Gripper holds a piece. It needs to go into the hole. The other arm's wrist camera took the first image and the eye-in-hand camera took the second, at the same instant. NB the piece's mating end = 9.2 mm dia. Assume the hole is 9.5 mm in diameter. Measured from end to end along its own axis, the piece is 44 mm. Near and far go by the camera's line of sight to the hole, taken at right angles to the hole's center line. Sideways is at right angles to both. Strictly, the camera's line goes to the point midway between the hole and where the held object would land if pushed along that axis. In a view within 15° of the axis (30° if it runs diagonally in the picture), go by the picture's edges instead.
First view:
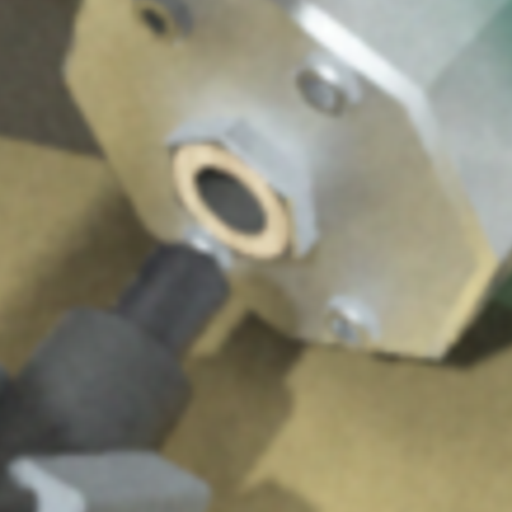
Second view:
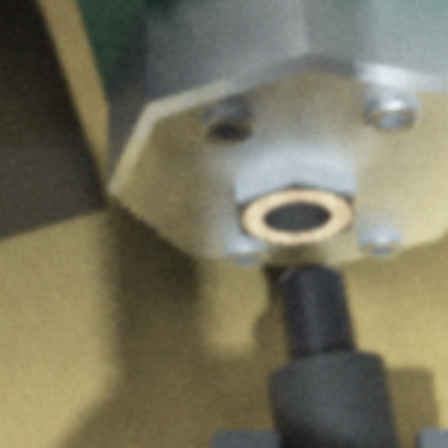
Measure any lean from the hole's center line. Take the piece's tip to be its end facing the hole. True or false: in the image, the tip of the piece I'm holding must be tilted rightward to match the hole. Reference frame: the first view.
True
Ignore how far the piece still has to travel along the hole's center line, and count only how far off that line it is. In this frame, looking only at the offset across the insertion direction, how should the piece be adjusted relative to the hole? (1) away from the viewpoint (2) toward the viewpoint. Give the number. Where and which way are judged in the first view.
2
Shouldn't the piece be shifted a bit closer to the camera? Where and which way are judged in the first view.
Yes
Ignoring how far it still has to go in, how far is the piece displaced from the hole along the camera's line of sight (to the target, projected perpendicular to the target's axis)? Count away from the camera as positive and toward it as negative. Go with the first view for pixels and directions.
+1 mm
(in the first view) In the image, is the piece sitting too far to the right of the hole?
Yes
